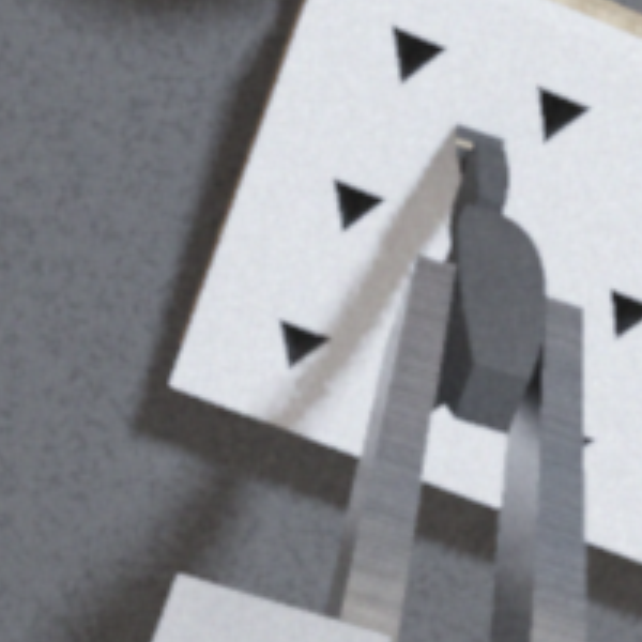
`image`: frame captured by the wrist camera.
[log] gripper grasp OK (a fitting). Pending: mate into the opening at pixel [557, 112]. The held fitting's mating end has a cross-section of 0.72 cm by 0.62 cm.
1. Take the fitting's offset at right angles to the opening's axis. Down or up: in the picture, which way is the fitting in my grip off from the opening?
down

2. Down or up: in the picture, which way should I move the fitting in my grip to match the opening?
up

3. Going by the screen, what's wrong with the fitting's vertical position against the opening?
It's low

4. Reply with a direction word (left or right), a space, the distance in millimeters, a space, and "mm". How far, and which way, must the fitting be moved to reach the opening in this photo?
right 11.3 mm

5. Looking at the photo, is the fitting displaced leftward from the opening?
Yes

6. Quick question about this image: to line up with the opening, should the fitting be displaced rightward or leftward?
It should be displaced rightward.

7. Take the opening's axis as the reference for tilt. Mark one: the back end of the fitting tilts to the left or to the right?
right

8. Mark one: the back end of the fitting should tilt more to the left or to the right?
left

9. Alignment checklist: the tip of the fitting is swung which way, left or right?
left
